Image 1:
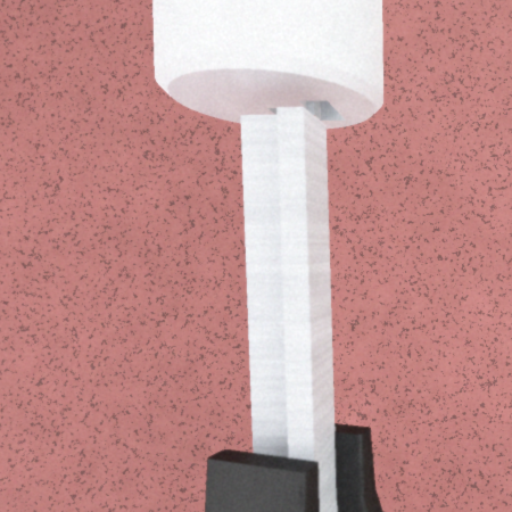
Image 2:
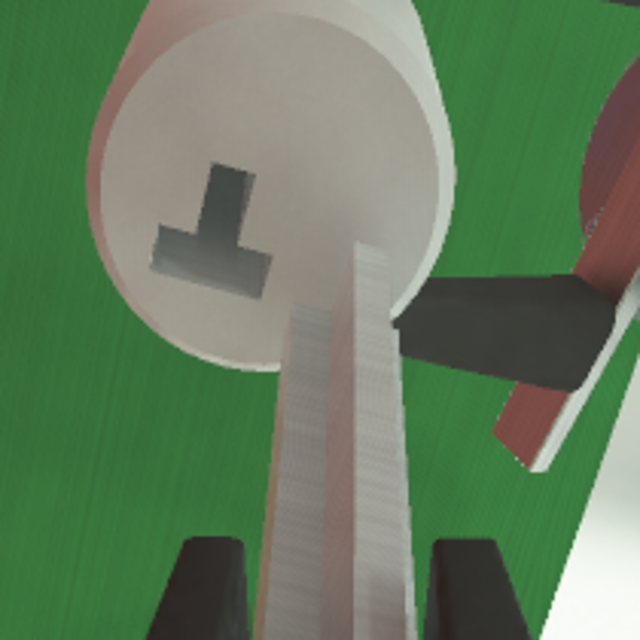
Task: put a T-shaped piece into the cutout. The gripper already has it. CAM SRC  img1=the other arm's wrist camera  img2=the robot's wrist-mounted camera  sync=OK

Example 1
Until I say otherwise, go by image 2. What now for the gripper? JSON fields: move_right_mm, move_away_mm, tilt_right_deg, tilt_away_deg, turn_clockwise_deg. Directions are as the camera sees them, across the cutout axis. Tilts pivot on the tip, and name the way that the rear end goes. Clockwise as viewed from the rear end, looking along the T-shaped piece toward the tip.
{"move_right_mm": -18.0, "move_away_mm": -6.1, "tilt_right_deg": 2, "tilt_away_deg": 0, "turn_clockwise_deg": 0}
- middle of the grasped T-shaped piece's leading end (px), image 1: (280, 117)
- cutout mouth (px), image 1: (304, 111)
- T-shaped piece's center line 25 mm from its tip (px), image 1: (284, 239)
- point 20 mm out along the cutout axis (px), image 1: (305, 193)
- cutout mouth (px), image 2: (219, 229)
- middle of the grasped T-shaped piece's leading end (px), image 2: (352, 300)
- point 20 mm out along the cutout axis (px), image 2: (208, 295)
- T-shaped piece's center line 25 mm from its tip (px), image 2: (351, 395)
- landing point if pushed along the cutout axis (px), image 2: (351, 277)
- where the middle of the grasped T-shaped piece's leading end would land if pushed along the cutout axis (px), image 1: (279, 83)
